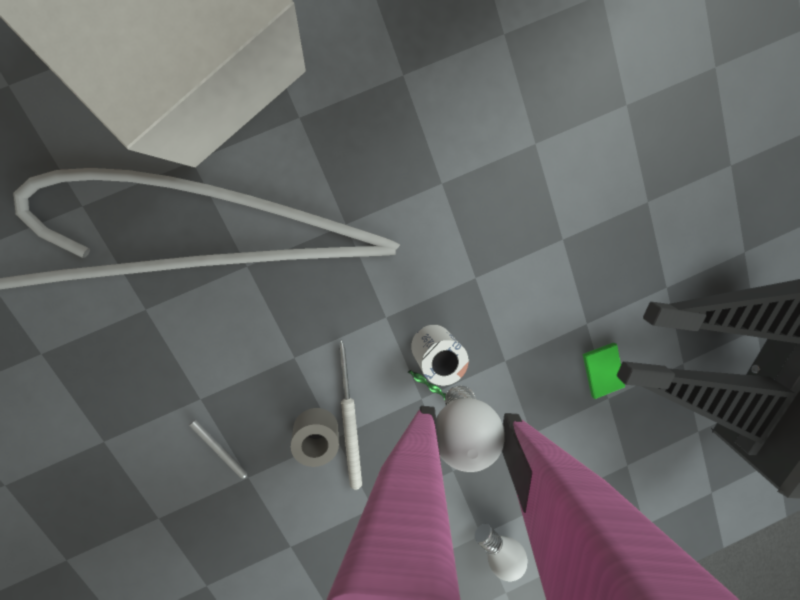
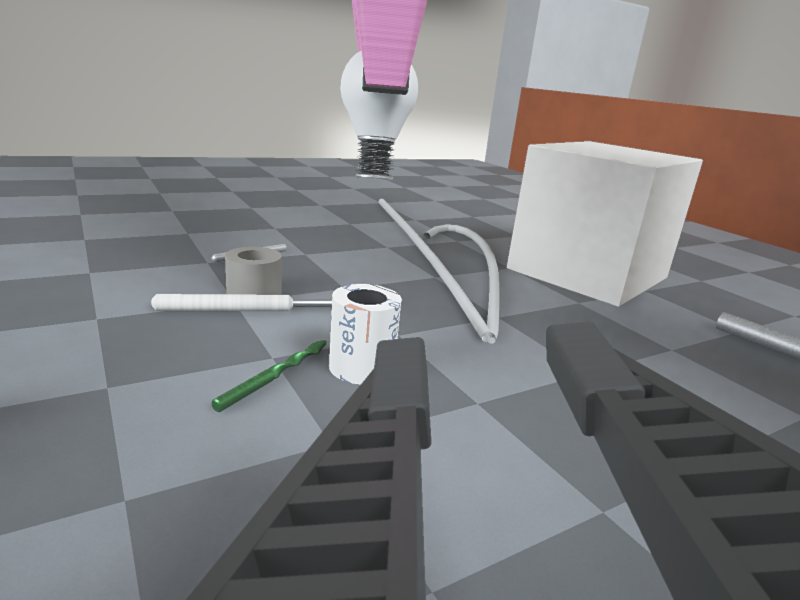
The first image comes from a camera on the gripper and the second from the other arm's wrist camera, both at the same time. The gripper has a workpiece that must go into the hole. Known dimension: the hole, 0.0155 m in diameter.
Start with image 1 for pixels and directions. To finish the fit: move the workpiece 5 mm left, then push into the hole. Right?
Not yet. That move goes the wrong way. Tilt the workpiece's rear end 11° right, pivoting on its leading end. Shift the workpiece 5 mm right. Then push it straight in.
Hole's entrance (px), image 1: x=445, y=363
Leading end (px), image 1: x=459, y=398
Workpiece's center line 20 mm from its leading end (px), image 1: x=465, y=420
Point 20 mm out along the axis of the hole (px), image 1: x=455, y=377
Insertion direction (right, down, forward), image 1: [-0.16, -0.24, 0.96]
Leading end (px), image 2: x=374, y=178
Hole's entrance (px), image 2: x=367, y=296
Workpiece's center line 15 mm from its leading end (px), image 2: x=376, y=134
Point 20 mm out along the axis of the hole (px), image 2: x=370, y=246
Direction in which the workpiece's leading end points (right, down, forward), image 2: [-0.07, 0.98, 0.21]
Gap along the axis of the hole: 44 mm
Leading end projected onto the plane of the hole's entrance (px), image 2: x=366, y=291
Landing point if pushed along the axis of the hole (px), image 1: x=436, y=363
